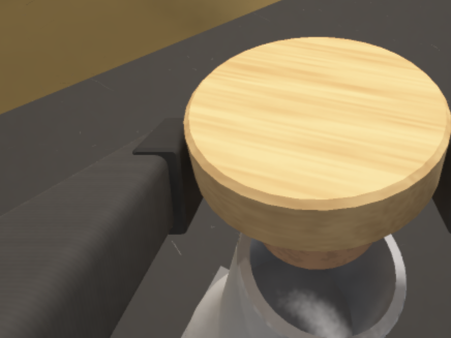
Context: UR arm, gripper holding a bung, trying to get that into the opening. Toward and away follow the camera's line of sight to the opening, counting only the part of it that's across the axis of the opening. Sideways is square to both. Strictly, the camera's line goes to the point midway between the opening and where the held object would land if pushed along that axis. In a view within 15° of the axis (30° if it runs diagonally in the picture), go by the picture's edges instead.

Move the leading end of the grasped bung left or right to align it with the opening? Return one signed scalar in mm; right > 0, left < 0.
5.9
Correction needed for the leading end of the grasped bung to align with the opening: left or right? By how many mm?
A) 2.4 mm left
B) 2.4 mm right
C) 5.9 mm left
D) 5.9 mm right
D
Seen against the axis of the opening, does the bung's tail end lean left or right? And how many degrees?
left, 14.9°
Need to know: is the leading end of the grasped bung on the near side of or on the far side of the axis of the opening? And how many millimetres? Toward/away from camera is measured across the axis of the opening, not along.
far side, 4.2 mm
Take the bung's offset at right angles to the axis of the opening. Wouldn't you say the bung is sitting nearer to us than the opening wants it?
No
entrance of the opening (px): (324, 256)
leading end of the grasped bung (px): (317, 210)
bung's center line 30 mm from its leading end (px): (317, 105)
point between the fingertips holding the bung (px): (317, 155)
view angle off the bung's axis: 37.4°
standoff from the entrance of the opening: 7.4 mm
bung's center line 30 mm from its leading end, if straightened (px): (363, 111)
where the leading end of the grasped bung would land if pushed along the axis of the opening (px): (308, 229)
